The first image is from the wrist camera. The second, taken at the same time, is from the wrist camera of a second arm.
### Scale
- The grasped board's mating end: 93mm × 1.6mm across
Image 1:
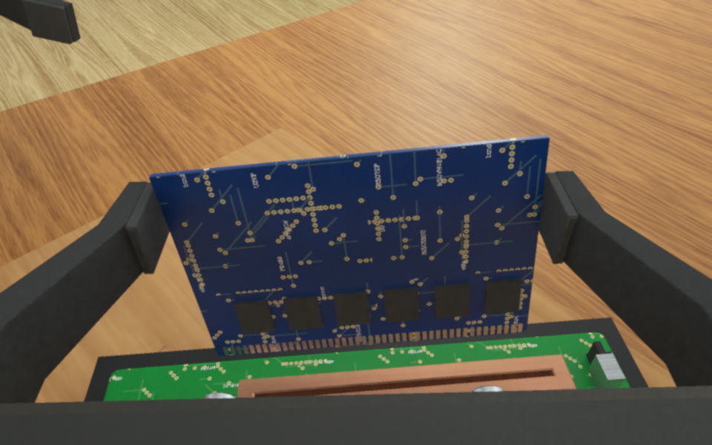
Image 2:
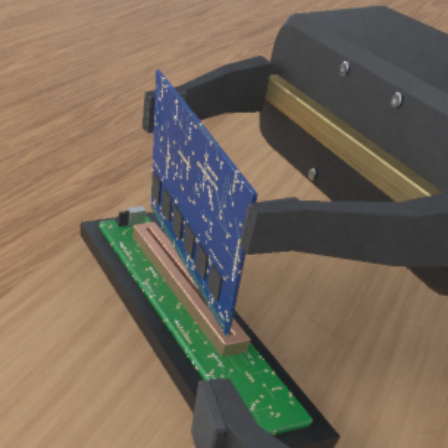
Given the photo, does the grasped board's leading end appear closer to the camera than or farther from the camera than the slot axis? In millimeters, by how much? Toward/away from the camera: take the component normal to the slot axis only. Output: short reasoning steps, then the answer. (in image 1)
Image 1: bottom at (369, 342), slot at (405, 384)
Image 2: bottom at (186, 265), slot at (185, 275)
Let g be the gap along the axis, d the offset away from image 1's camera, and s the offset to the right in image 1
s ≈ -11.5 mm
In image 1 it looks 10.5 mm out along the axis: 0.5 g + 0.86 d + 0.06 s = 10.5
In image 2 it looks 4.2 mm out along the axis: 0.85 g - 0.2 d + 0.49 s = 4.2
Solving: g = 12.9 mm, d = 5.5 mm
Answer: Farther, 5.5 mm
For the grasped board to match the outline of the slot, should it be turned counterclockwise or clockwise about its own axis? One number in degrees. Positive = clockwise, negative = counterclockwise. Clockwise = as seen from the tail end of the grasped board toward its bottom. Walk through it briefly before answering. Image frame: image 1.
Across its bottom, its midline runs from (226, 354) to (517, 331)
Matched to the slot, that would run from (224, 361) to (515, 324)
So it's rolled about 4° clockwise
Answer: -4
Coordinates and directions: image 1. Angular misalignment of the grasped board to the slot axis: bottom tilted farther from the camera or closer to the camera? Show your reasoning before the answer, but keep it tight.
Bottom at (369, 342)
50 mm back along its center line: (351, 205)
If it were straight, that would be at (370, 221)
The difference has a component of 16.7 px farther from the camera
At about 2.78 px/mm, that's 16.7 / 2.78 = 6.0 mm
Its tail end leans asin(6.0 / 50) = 7° that way, so its bottom points closer to the camera
Answer: Closer
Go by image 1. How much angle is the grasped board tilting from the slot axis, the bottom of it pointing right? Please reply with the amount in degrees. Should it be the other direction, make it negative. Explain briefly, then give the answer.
Bottom at (369, 342)
50 mm back along its center line: (351, 205)
If it were straight, that would be at (370, 221)
The difference has a component of 20.7 px left
At about 4.13 px/mm, that's 20.7 / 4.13 = 5.0 mm
Its tail end leans asin(5.0 / 50) = 6° that way, so its bottom points right
Answer: 6
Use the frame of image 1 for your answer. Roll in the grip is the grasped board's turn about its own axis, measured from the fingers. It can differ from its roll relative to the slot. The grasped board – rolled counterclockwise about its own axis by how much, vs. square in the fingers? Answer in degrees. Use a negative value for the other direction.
0
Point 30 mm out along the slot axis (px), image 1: (411, 326)
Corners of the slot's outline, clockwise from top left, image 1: (260, 392), (546, 369), (548, 375), (259, 399)
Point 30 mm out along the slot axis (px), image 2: (197, 217)
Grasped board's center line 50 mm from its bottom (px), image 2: (196, 160)
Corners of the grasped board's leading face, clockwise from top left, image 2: (152, 211), (155, 210), (227, 331), (223, 332)
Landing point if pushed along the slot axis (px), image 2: (181, 290)
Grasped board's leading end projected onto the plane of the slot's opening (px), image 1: (369, 366)
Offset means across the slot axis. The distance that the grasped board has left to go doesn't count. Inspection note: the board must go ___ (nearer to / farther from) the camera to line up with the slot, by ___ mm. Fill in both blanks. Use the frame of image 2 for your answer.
Farther from, 12.7 mm
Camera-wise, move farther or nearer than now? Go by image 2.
Farther
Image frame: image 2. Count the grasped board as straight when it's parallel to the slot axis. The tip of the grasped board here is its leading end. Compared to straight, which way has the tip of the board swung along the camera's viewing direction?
Away from the camera
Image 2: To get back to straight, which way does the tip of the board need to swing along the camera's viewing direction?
Toward the camera
